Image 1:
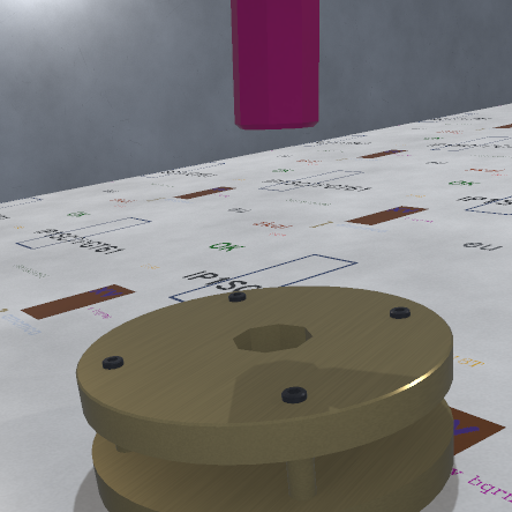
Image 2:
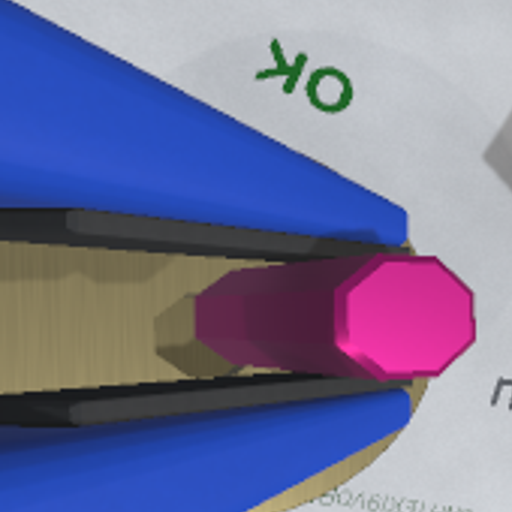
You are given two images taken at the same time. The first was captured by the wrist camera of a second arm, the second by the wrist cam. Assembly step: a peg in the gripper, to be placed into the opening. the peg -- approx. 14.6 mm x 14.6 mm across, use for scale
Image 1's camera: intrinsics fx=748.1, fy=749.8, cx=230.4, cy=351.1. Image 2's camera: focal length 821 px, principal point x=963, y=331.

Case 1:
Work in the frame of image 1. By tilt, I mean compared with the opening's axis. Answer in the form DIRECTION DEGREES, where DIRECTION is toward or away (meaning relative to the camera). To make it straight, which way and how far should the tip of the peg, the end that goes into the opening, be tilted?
away 2

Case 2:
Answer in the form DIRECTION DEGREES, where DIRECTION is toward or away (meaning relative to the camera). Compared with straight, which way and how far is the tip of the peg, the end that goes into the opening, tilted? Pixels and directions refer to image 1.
toward 2

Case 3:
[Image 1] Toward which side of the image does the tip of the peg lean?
Left

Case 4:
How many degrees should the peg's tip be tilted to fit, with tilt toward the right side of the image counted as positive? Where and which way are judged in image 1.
4°

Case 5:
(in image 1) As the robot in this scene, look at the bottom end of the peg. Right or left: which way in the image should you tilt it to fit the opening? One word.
right

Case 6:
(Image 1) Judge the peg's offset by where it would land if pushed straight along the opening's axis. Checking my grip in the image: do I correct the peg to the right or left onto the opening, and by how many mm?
Left, 4.5 mm

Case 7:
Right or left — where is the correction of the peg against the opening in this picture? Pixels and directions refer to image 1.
Left

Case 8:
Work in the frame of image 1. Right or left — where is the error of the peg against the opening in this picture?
Right

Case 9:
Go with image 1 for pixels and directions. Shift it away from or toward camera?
Away

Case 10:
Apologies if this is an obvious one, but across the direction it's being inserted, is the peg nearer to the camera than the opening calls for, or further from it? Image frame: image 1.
nearer
